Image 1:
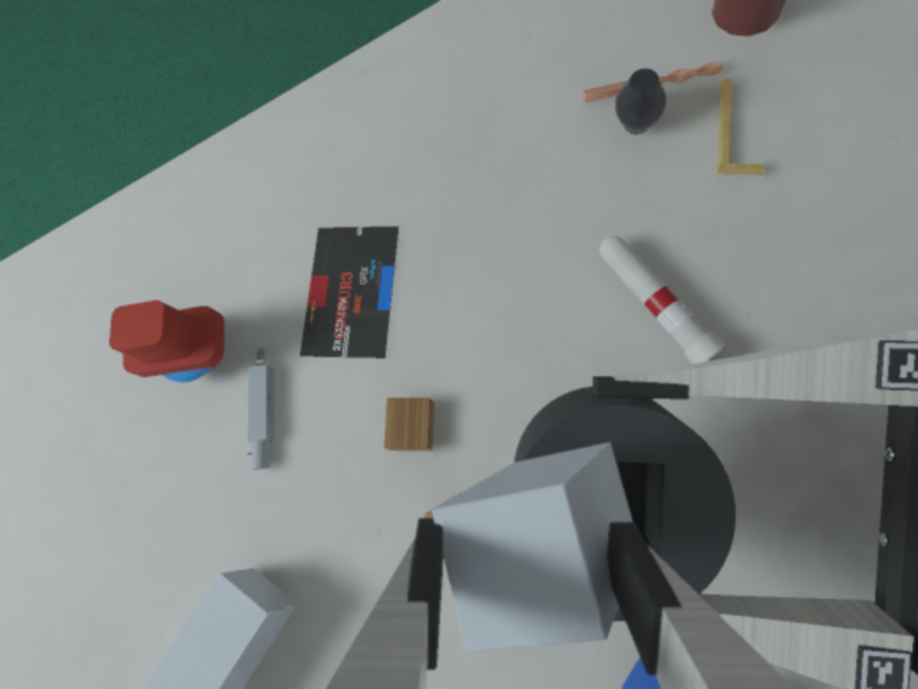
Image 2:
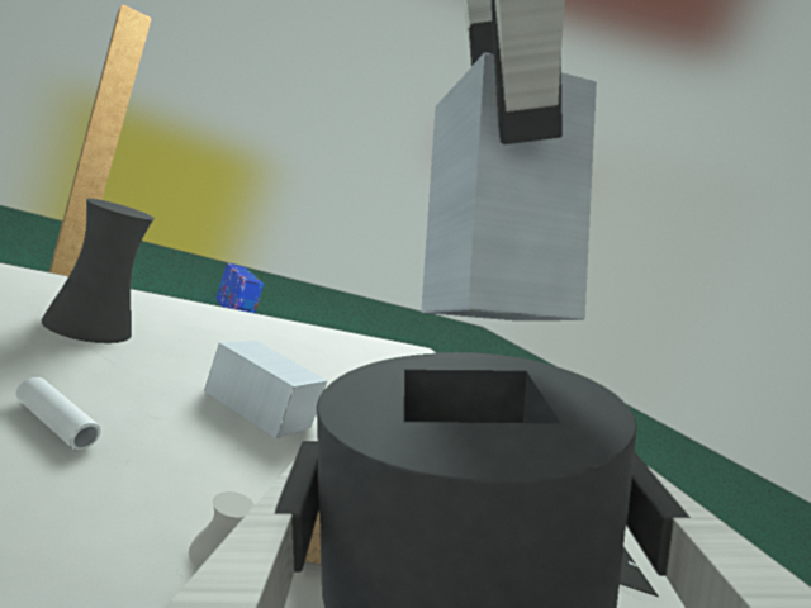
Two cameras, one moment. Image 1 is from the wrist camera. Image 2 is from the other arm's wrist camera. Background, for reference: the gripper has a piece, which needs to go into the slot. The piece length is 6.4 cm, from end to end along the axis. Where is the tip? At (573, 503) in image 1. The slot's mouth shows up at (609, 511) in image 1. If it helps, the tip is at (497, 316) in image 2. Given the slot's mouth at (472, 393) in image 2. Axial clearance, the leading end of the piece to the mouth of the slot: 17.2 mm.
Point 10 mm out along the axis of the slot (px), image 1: (613, 521)
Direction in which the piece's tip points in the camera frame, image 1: [0.39, 0.01, 0.92]
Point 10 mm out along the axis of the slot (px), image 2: (474, 356)
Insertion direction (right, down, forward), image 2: [-0.01, 0.98, 0.21]
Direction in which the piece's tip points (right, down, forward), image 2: [-0.07, 1.00, -0.06]
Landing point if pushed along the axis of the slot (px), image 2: (494, 375)
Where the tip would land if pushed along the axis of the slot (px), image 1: (570, 487)

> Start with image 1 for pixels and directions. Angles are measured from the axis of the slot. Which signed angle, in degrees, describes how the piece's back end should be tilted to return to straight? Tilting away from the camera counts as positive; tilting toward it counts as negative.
+8°

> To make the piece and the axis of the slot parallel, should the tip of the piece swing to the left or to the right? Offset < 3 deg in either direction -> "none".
Left

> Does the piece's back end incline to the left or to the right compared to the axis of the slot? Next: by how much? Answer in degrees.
14 deg left

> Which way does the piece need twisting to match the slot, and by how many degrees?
Clockwise, 18°

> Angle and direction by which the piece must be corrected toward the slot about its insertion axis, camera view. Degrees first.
18° clockwise

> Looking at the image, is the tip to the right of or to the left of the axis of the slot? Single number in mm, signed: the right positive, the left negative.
-10.6

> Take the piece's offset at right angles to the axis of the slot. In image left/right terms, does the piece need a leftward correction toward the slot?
No

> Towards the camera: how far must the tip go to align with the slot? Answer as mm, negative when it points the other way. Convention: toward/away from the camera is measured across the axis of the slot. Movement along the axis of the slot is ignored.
-11.7

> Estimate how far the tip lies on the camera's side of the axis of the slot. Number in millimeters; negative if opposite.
11.7

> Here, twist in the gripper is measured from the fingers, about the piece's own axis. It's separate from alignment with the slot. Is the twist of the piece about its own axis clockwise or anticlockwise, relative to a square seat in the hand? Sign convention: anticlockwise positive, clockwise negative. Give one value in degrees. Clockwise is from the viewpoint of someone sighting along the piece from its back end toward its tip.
17

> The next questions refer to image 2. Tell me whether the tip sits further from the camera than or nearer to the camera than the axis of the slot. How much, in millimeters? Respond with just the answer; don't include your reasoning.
14.8 mm further

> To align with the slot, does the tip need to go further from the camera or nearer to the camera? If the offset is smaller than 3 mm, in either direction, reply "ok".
Nearer
